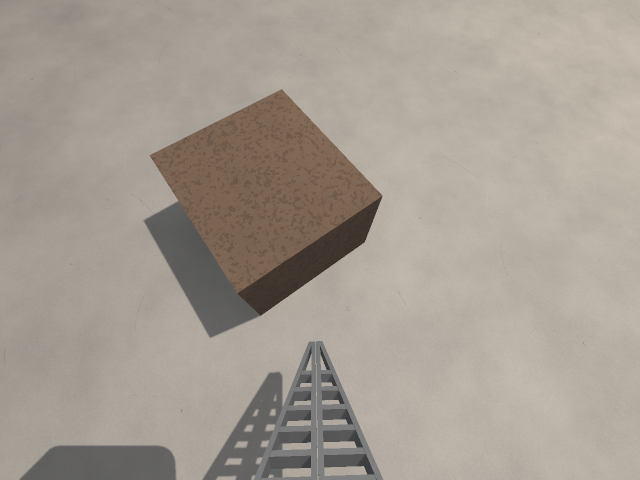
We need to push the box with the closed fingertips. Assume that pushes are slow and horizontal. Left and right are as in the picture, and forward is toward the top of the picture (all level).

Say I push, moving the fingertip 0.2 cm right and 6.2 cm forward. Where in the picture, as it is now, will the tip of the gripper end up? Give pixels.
(319, 207)

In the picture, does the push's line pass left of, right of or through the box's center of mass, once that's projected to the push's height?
Right of it

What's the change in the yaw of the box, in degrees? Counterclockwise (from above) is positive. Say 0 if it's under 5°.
16

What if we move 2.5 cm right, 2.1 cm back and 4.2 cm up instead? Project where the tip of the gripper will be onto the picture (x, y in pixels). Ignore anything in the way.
(418, 424)

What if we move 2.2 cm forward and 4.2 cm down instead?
(316, 307)

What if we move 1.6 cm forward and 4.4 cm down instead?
(315, 320)
